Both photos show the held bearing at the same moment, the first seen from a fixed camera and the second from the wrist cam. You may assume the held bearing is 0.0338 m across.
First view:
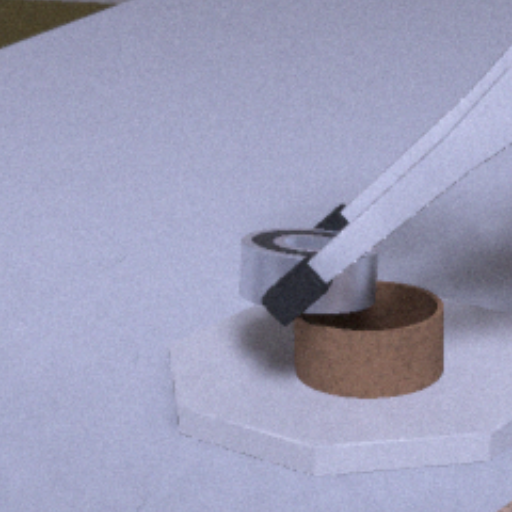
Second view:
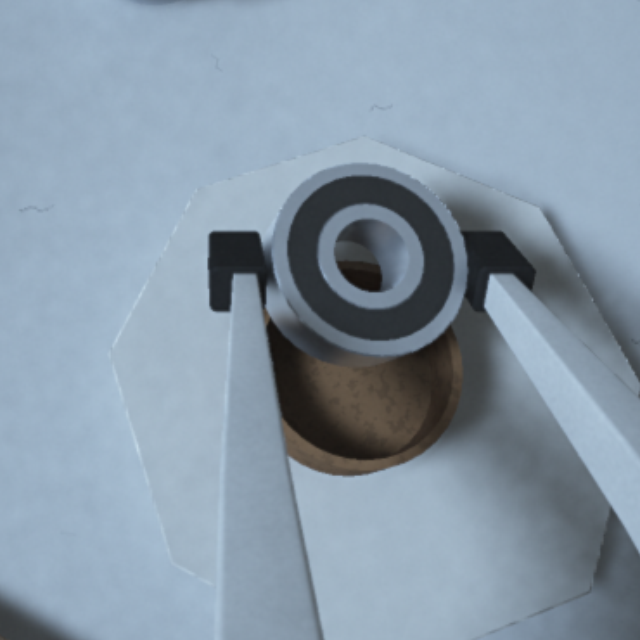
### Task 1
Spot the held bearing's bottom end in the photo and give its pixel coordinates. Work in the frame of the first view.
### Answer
(307, 295)
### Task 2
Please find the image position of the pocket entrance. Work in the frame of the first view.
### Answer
(368, 305)
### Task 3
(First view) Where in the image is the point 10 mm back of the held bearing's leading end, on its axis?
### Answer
(309, 255)
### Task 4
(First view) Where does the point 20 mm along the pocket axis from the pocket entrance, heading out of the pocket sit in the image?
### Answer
(368, 228)
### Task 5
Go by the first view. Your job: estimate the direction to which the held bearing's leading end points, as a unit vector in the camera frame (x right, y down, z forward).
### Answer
[-0.08, 0.94, 0.32]
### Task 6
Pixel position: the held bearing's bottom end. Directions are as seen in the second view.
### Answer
(348, 274)
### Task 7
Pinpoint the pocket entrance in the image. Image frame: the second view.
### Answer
(356, 359)
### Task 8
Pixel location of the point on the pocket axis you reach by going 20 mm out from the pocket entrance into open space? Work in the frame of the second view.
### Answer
(381, 333)
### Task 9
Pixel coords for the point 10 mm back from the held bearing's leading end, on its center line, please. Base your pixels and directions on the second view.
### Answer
(365, 260)
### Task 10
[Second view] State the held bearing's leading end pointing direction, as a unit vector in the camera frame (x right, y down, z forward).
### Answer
[-0.10, 0.33, 0.94]
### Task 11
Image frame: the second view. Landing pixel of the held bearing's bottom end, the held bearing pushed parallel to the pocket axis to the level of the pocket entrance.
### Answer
(345, 278)
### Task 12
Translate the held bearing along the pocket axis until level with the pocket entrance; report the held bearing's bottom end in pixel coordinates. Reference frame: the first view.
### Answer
(307, 303)
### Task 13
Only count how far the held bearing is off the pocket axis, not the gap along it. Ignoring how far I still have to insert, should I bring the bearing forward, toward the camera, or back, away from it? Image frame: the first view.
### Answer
I should bring it forward.
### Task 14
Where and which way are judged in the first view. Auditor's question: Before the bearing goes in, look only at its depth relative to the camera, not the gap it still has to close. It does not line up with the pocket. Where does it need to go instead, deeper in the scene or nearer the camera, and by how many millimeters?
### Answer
Nearer the camera, 2.2 mm
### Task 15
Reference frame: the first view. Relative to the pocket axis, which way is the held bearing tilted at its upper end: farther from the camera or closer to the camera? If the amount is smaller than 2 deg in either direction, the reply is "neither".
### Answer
Farther
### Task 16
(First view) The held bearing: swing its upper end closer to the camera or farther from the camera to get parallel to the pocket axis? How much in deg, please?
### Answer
Closer, 6 deg
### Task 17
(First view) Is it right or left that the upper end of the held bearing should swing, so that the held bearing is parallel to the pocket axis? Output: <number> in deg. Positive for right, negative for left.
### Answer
-5
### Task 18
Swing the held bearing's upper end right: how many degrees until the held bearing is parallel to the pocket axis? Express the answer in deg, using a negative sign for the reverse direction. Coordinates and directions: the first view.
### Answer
-5
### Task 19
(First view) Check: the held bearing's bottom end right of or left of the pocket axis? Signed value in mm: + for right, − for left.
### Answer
-15.1
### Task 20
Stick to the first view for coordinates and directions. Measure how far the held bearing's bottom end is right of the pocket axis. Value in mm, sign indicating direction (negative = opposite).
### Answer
-15.1
